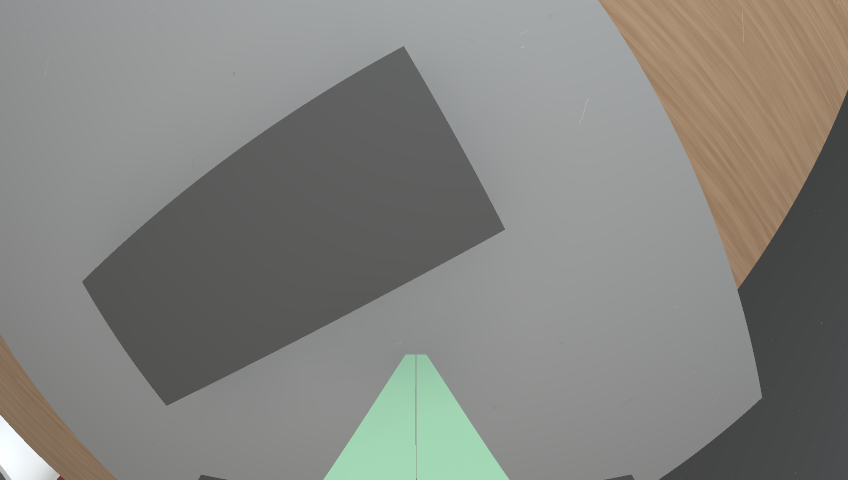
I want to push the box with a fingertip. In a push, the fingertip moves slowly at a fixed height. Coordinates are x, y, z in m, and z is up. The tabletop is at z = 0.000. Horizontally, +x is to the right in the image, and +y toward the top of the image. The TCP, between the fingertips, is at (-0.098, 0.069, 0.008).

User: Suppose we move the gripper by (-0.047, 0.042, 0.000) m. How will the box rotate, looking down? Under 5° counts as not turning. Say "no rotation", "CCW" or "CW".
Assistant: no rotation

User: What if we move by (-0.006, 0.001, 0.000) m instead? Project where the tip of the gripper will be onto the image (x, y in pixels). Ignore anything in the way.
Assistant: (398, 371)

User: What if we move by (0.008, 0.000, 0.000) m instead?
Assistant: (438, 372)

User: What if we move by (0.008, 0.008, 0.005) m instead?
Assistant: (441, 360)

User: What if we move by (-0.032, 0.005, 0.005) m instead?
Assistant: (322, 365)

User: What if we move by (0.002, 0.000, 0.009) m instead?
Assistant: (423, 387)
